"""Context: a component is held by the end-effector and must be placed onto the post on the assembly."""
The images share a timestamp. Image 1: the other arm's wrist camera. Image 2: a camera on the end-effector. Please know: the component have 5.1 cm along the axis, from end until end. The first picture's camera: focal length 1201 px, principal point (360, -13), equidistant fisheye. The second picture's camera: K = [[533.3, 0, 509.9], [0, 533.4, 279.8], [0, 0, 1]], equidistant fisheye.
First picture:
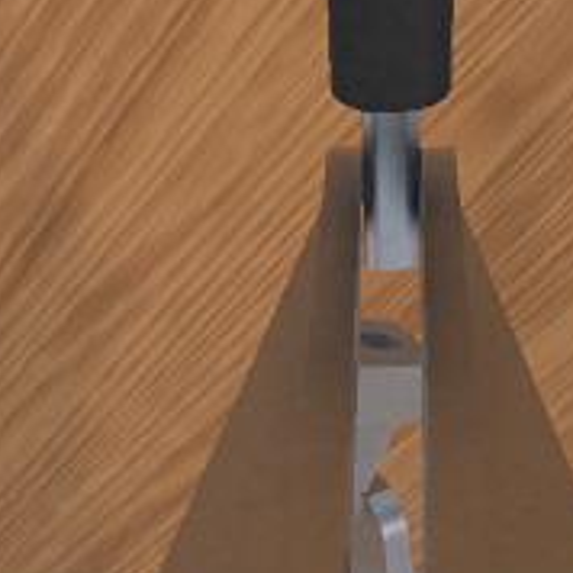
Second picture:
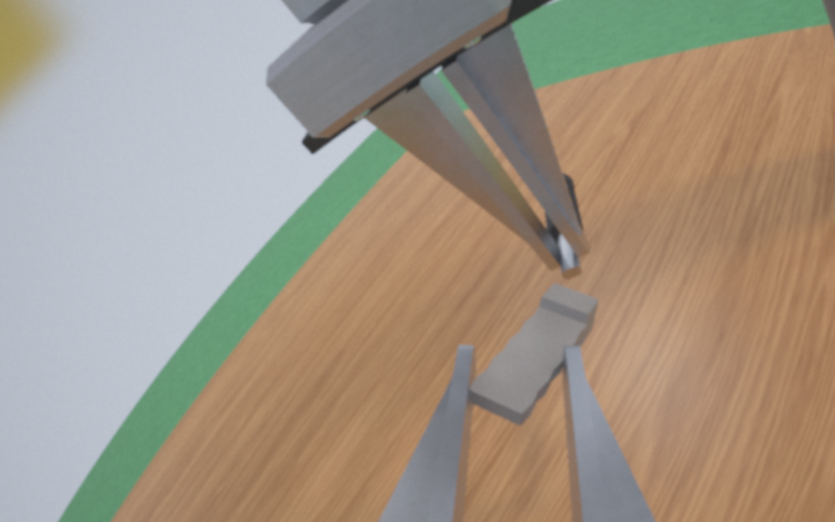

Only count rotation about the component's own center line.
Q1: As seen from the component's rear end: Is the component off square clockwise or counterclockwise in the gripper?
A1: clockwise

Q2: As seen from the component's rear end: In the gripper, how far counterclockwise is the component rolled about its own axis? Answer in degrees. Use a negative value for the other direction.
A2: -6

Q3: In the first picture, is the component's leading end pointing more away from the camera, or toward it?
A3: toward
